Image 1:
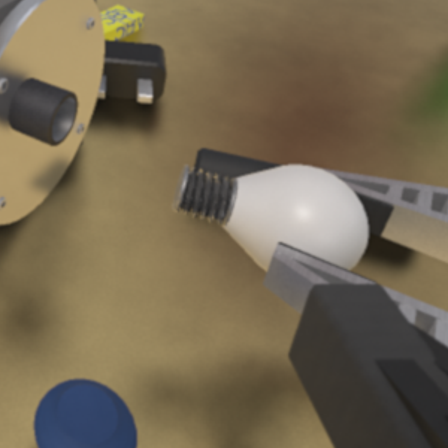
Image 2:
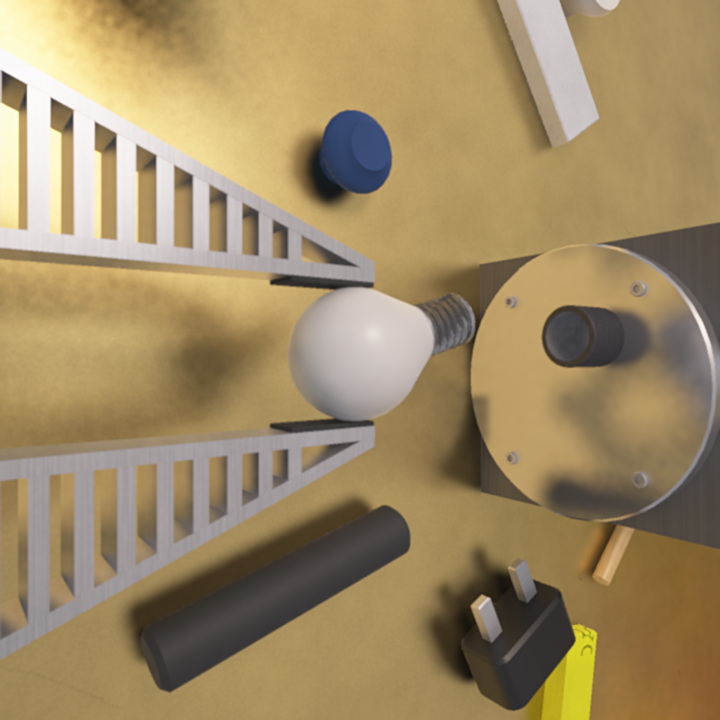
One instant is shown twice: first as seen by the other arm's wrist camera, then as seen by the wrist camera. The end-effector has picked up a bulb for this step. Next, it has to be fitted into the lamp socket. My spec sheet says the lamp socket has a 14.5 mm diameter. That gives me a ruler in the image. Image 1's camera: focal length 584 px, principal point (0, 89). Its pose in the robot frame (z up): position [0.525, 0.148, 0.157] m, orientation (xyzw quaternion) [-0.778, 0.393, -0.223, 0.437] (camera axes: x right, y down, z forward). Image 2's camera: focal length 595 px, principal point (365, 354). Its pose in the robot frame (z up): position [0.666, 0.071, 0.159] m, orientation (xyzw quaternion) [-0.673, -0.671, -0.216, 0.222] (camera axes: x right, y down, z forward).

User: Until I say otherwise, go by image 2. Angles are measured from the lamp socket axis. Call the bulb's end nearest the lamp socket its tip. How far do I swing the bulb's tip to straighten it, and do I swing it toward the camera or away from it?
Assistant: 5°, away from the camera
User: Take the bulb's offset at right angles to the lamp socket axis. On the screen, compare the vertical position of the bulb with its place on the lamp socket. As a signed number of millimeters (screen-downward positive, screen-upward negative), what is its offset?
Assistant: -3.7 mm
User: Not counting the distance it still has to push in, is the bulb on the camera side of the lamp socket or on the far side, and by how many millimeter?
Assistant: On the far side, 4.8 mm.
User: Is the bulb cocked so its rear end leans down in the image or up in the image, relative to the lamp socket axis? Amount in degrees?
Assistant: 17° down
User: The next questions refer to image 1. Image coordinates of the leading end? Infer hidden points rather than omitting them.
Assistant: (178, 187)
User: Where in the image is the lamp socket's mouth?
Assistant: (64, 119)
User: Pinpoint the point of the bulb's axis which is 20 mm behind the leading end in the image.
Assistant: (252, 209)
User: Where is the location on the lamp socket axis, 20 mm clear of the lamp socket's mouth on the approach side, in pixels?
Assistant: (122, 142)
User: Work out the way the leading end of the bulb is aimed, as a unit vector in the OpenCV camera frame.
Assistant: [-0.94, -0.26, 0.23]
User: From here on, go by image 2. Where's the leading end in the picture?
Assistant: (457, 318)
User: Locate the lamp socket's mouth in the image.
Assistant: (566, 336)
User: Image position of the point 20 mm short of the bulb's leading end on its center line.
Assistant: (395, 339)
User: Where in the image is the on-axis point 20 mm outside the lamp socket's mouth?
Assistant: (522, 335)
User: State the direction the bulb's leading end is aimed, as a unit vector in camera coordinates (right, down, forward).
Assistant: [0.83, -0.29, 0.48]
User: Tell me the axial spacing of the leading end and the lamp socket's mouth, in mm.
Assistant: 39.8
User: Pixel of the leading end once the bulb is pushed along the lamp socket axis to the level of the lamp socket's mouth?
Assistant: (553, 323)
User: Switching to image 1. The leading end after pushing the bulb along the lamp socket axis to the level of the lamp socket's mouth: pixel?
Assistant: (56, 137)
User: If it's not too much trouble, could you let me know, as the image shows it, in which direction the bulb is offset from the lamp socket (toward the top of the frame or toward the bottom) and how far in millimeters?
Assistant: Toward the bottom of the frame, 6.1 mm
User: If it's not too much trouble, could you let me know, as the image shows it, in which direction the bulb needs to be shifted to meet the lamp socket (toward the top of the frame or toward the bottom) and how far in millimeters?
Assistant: Toward the top of the frame, 6.1 mm
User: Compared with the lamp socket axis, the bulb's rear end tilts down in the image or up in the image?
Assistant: up
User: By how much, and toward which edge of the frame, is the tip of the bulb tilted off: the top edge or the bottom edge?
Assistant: 6° toward the bottom edge
